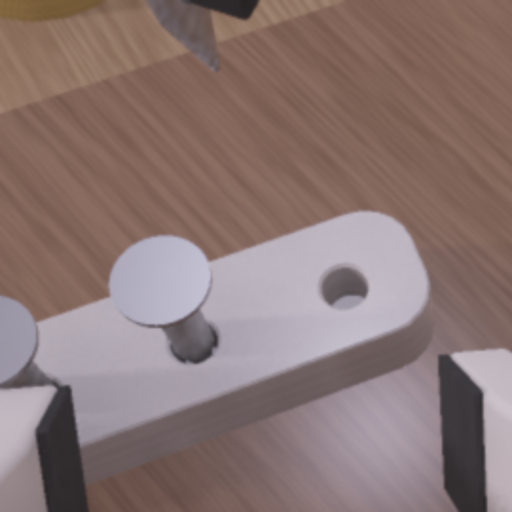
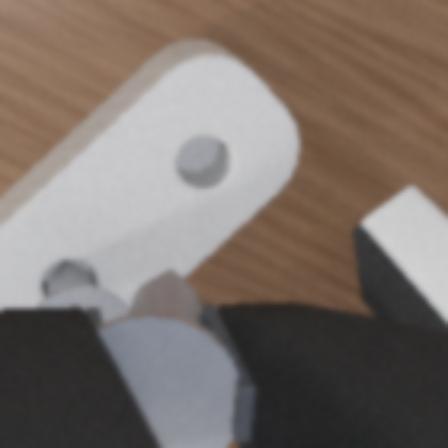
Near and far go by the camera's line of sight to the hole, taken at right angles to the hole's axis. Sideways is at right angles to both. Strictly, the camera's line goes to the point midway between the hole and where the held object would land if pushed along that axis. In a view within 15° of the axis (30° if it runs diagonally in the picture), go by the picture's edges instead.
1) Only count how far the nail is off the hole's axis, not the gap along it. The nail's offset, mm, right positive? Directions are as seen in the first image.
-7.9 mm
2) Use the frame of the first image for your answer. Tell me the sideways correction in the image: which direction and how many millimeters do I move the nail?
Right, 7.9 mm
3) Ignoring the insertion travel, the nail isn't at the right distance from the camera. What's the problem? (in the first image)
It's too far from the camera.
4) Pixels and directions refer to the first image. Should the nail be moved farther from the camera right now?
No
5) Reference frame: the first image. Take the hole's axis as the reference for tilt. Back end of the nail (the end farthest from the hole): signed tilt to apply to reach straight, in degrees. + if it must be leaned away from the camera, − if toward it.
-7°
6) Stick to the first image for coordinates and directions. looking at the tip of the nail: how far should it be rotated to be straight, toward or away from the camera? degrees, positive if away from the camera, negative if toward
+7°
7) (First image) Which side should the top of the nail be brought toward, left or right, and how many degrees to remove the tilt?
Right, 9°
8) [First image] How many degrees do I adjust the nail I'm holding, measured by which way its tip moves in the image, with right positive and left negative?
-9°
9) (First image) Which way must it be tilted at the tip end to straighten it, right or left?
left
